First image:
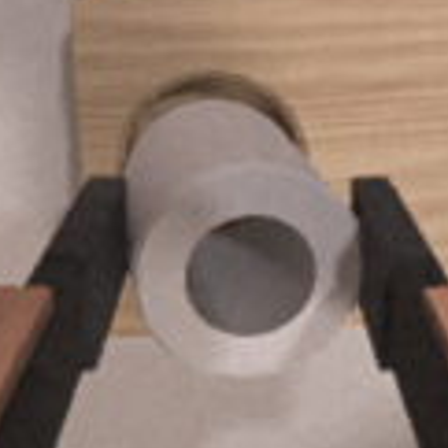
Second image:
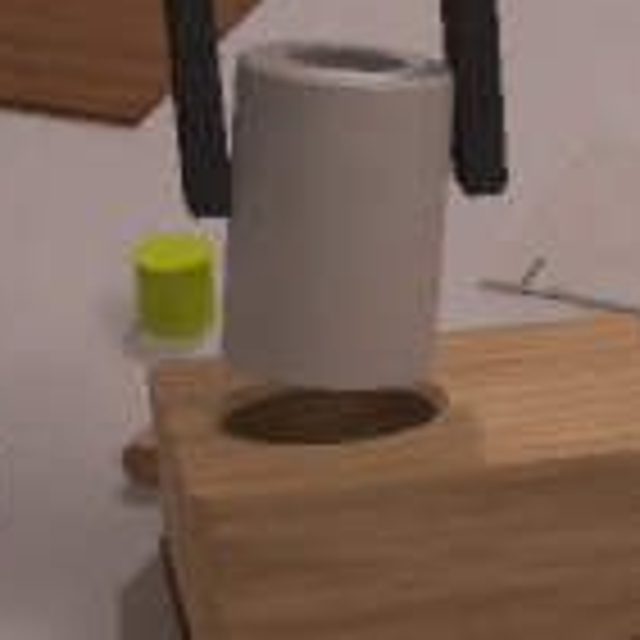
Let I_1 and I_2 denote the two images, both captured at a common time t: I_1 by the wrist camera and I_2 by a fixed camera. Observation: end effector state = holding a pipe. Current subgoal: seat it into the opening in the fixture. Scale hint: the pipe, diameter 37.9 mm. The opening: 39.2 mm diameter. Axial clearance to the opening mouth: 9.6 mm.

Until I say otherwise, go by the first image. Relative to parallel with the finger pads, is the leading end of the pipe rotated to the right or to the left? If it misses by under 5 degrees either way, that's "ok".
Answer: Left

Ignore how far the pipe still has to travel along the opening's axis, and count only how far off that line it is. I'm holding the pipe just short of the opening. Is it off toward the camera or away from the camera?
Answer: It's off away from the camera.

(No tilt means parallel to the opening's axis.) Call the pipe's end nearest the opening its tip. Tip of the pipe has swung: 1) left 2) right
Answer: 1

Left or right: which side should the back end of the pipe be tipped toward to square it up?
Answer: Left

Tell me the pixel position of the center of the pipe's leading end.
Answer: (212, 186)

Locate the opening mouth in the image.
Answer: (212, 165)

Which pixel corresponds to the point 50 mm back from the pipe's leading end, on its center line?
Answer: (247, 268)

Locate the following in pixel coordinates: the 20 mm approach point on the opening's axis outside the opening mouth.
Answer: (209, 190)

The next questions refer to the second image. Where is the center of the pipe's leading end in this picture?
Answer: (327, 359)

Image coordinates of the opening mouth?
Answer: (329, 407)

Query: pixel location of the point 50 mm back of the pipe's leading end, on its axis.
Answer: (345, 83)

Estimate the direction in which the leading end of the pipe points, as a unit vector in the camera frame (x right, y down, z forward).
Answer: [-0.11, 0.95, 0.30]

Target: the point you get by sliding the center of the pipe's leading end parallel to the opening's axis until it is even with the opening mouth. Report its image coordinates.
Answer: (331, 410)

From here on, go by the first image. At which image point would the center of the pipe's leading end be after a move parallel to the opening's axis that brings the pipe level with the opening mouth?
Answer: (213, 174)

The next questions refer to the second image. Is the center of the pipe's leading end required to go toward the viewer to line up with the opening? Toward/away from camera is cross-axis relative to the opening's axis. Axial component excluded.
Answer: No
